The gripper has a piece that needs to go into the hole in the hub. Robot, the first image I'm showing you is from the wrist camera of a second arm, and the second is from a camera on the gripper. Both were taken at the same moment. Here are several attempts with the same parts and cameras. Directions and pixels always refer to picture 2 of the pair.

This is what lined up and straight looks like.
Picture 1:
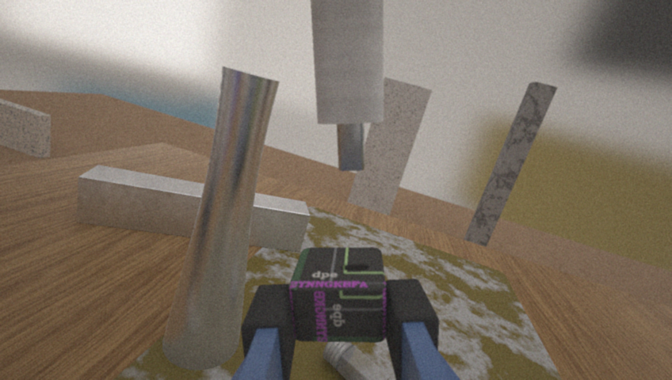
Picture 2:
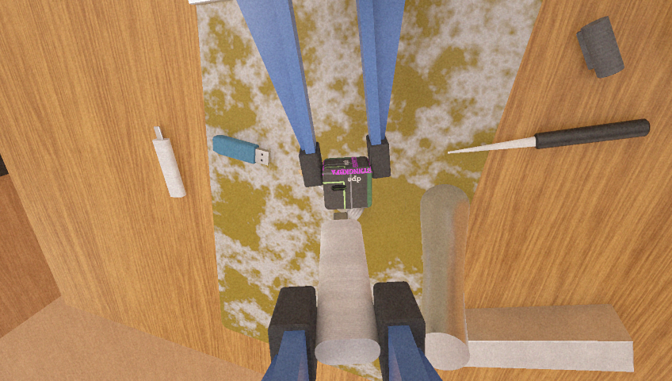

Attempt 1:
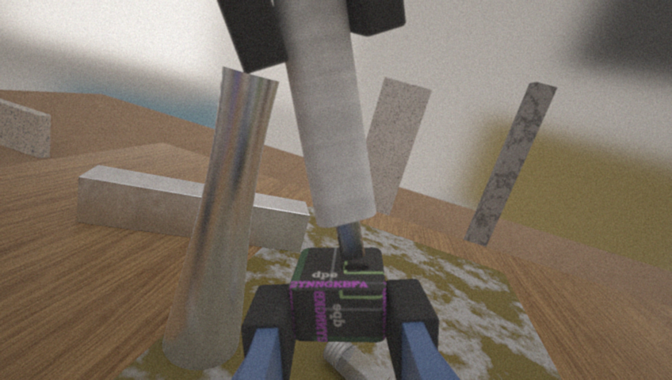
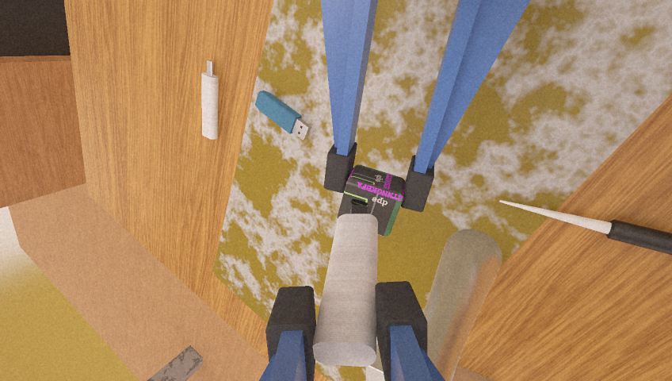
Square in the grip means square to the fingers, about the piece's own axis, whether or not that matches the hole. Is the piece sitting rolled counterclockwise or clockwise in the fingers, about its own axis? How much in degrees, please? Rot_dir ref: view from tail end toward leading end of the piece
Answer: 2 deg counterclockwise
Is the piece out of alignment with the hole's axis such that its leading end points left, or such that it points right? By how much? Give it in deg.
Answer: 7 deg left
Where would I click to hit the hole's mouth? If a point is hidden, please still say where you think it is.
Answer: (359, 203)
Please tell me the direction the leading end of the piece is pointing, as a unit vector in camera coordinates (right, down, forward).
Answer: [0.12, -0.48, 0.87]
